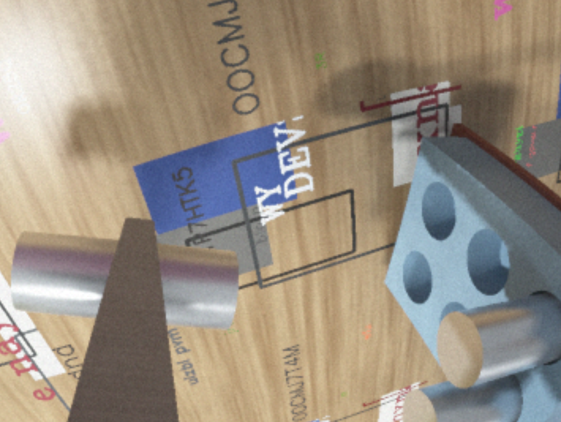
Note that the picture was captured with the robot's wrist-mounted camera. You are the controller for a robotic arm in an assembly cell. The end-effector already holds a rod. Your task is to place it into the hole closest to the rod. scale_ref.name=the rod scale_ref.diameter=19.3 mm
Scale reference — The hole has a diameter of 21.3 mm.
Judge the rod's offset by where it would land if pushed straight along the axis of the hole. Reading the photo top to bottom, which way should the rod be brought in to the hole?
Toward the bottom
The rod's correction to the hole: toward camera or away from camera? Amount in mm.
Away from camera, 6.2 mm.
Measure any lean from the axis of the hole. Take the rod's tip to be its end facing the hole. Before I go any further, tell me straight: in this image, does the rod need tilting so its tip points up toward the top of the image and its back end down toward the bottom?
Yes
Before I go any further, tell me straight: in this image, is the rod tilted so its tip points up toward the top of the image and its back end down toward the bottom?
No
